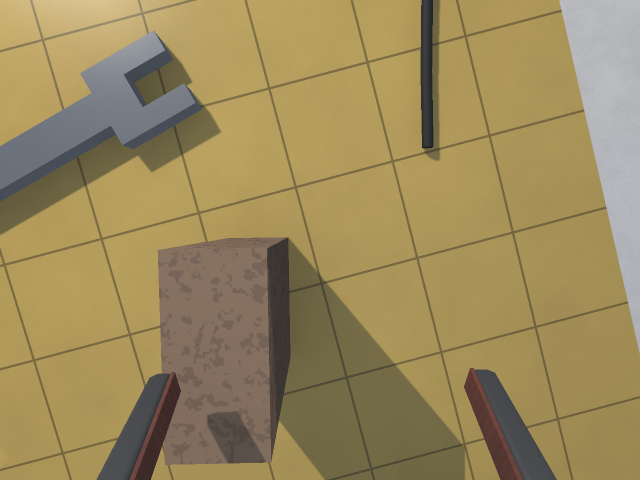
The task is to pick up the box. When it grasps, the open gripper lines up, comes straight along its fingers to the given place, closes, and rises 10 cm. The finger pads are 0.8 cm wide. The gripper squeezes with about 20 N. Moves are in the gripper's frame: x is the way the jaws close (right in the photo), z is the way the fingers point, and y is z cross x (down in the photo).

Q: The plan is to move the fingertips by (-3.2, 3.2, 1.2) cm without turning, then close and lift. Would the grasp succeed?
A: Yes.

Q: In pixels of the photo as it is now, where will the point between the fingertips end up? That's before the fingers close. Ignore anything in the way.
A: (229, 409)

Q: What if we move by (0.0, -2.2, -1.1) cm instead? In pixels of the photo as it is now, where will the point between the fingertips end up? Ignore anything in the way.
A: (324, 360)

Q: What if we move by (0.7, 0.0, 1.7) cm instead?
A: (343, 333)

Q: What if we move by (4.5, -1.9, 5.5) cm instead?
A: (437, 218)

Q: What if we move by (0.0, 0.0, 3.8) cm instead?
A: (320, 290)

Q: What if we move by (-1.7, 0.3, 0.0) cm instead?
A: (264, 386)

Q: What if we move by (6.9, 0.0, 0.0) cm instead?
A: (568, 375)
